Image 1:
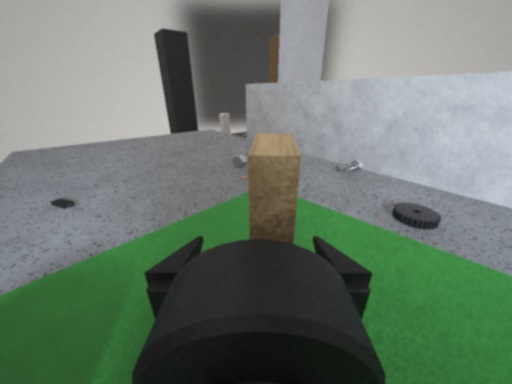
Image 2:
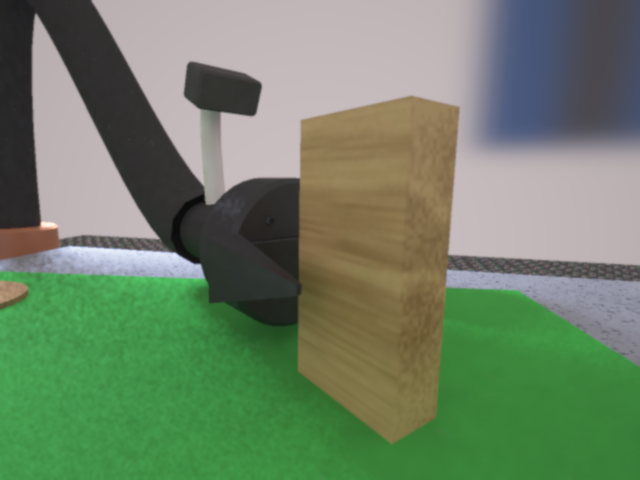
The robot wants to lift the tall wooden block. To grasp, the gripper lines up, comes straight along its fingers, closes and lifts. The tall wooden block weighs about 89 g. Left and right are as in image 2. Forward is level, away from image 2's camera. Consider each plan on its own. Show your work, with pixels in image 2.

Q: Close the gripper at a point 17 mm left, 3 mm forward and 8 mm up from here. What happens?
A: Open fingertips: [255, 263] and [386, 244]
Their height above the table: 56 mm
Way in: clear.
The fingers overlap it by 11 mm from their tips.
Width at the pads: 23 mm
Once gripped, the pads press on it head-on.
Weight: about 89 g
Center of mass: [364, 261]
The pads can hold that.
Answer: It's held firmly, and lifts cleanly.

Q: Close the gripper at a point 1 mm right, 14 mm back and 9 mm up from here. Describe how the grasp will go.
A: Open fingertips: [303, 275] and [433, 250]
Their height above the table: 56 mm
Way in: clear.
The fingers overlap it by 35 mm from their tips.
Width at the pads: 25 mm
Once gripped, the pads press on it head-on.
Weight: about 89 g
Center of mass: [364, 261]
The pads can hold that.
Answer: It's held firmly, and lifts cleanly.
